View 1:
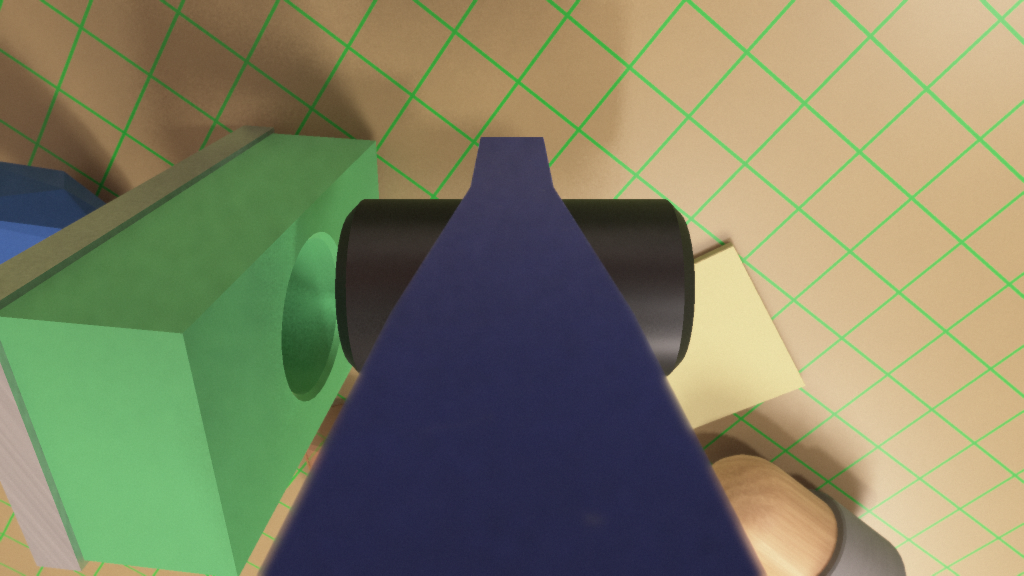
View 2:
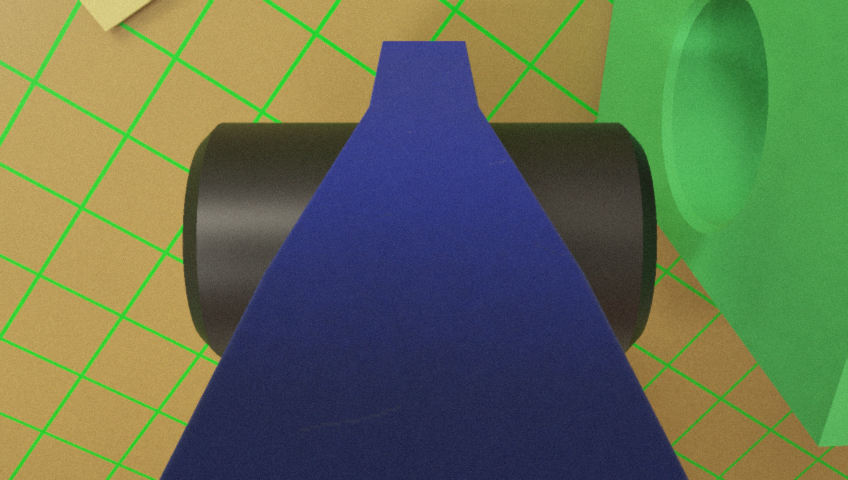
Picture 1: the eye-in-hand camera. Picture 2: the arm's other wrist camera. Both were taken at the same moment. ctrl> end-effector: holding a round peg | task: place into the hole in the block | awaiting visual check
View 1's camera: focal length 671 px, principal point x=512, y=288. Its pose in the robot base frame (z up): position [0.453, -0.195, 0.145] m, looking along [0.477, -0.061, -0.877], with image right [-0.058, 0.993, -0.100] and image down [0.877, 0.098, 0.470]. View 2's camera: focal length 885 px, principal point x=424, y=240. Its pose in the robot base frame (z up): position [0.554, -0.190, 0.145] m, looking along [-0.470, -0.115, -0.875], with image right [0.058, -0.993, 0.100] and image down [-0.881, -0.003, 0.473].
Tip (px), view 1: x=355, y=288
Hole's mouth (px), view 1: x=316, y=316
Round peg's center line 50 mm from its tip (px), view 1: x=670, y=288
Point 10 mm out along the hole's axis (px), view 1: x=370, y=321
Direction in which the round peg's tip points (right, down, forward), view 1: [-1.00, 0.00, 0.00]
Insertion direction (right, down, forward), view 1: [-0.99, -0.08, 0.07]
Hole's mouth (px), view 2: x=707, y=110
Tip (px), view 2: x=630, y=240
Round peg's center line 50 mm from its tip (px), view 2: x=215, y=240
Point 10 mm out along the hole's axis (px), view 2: x=630, y=110
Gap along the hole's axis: 11 mm
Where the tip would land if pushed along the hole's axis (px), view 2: x=720, y=239
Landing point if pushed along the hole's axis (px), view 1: x=285, y=282
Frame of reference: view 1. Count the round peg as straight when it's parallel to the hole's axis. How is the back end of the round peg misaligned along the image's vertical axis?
Tilted up
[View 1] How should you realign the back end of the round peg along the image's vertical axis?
Tilt it down
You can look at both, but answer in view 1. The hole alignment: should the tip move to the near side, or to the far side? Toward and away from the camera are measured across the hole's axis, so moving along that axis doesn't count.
Far side
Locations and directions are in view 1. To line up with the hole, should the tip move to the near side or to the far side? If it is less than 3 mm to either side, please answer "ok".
Far side
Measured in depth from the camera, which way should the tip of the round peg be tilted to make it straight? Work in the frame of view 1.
Away from the camera
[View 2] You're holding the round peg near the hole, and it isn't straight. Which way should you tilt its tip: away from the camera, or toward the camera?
away
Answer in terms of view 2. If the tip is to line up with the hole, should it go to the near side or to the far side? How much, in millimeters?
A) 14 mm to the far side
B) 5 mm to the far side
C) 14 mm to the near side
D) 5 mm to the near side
B
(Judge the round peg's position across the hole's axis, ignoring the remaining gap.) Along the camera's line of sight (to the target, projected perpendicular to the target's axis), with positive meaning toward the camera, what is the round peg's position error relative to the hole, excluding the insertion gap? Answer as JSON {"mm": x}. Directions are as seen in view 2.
{"mm": 5}
